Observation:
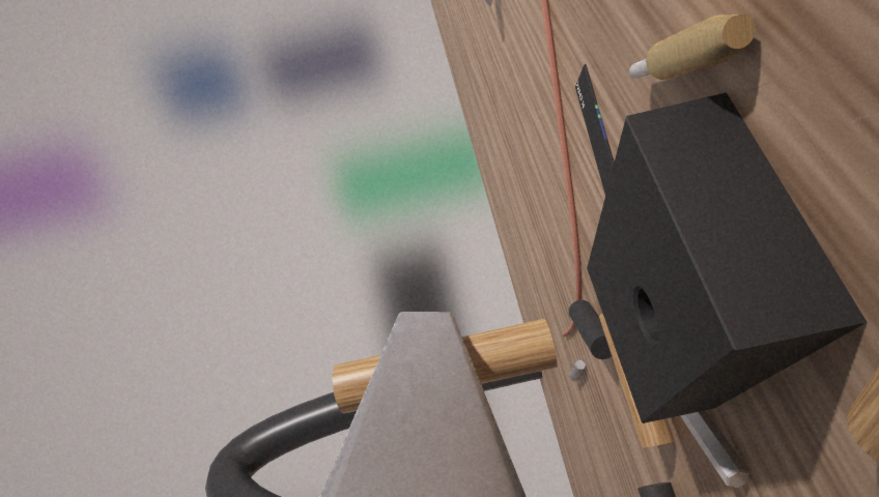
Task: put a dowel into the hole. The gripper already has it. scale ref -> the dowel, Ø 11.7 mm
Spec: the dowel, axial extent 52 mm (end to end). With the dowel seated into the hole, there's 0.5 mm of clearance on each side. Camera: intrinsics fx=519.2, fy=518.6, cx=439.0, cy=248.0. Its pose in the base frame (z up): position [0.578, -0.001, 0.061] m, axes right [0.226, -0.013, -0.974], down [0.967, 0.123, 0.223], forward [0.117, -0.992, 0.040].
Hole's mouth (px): x=645, y=315
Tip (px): x=550, y=342
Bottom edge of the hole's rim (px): x=653, y=341
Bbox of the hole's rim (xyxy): [634, 289, 656, 341]
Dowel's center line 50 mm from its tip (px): x=347, y=387
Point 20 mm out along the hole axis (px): x=563, y=333
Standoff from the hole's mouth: 24 mm
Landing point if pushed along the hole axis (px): x=649, y=321
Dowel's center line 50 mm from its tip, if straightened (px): x=347, y=387
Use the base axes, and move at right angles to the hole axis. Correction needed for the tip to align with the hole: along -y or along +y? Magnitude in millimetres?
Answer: -y, 2 mm
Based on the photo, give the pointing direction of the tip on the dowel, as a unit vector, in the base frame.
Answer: [0.00, 0.00, -1.00]
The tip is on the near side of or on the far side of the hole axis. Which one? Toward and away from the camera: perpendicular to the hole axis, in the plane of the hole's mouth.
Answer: Near side
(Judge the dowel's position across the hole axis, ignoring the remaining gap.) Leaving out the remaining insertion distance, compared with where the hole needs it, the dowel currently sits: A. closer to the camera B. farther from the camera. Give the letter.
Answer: A
